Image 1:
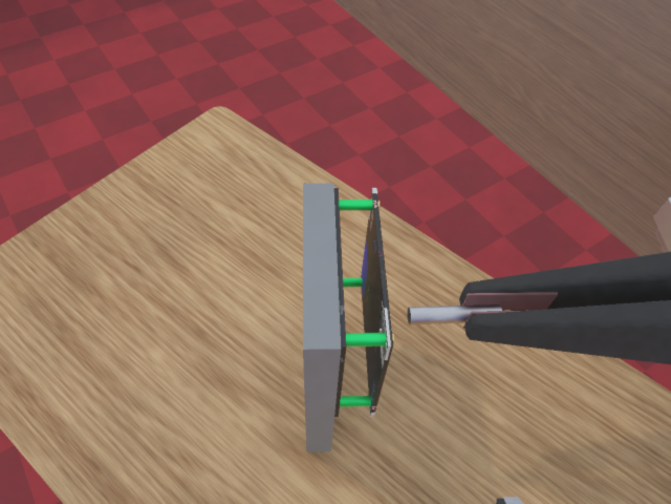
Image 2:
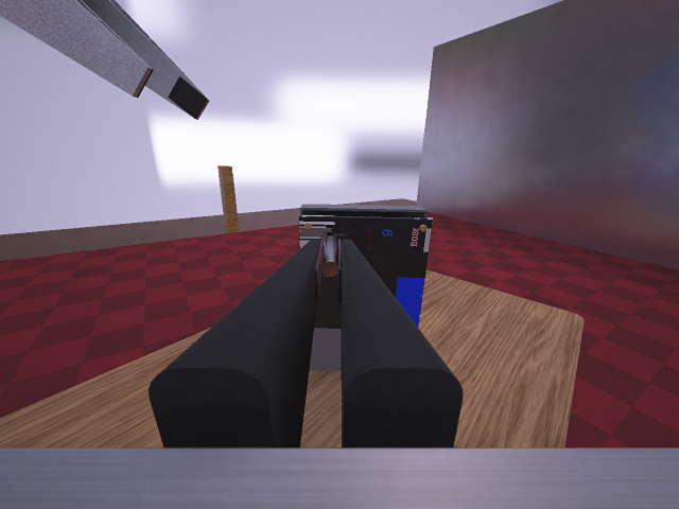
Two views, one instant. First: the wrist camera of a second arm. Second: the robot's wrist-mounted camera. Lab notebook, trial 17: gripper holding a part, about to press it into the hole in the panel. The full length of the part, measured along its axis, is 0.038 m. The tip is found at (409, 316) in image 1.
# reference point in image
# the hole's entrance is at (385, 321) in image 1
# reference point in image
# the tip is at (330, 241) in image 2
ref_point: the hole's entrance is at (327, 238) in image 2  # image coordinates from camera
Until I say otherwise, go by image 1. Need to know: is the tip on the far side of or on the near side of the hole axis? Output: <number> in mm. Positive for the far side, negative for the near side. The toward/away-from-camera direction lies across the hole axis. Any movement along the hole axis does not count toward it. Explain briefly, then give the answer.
Image 1: tip at (409, 316), hole at (385, 321)
Image 2: tip at (330, 241), hole at (327, 238)
Let g be the gap along the axis, d the offset away from image 1's camera, and s the offset downward in image 1
s ≈ -2.2 mm
In image 1 it looks 9.5 mm out along the axis: 0.99 g - 0.14 d = 9.5
In image 2 it looks 1.2 mm out along the axis: 0.29 g + 0.78 d + 0.55 s = 1.2
Solving: g = 9.5 mm, d = -0.5 mm
=> -0.5
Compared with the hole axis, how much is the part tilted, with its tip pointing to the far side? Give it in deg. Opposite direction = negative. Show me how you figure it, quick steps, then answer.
Tip at (409, 316)
20 mm back along its center line: (457, 314)
If it were straight, that would be at (457, 315)
The difference has a component of 0.5 px to the far side
At about 0.66 px/mm, that's 0.5 / 0.66 = 0.8 mm
Its rear end leans asin(0.8 / 20) = 2° that way, so its tip points to the near side
=> -2
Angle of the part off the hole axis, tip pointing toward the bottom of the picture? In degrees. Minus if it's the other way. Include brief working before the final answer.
Tip at (409, 316)
20 mm back along its center line: (457, 314)
If it were straight, that would be at (457, 315)
The difference has a component of 0.9 px toward the top of the picture
At about 2.46 px/mm, that's 0.9 / 2.46 = 0.4 mm
Its rear end leans asin(0.4 / 20) = 1° that way, so its tip points toward the bottom of the picture
=> 1
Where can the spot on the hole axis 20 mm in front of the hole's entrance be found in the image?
(434, 321)
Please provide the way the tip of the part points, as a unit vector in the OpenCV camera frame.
[-1.00, 0.02, -0.09]
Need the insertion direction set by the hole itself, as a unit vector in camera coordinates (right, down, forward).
[-1.00, 0.01, -0.05]
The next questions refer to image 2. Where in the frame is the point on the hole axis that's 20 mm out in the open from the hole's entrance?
(326, 249)
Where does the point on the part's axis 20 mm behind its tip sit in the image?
(330, 254)
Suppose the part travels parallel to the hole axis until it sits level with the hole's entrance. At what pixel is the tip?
(330, 236)
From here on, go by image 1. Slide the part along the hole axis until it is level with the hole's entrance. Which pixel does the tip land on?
(385, 316)
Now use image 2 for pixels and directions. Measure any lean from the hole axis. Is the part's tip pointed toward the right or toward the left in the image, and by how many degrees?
Toward the left, 2°
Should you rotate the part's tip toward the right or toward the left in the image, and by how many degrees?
Toward the right, 2°
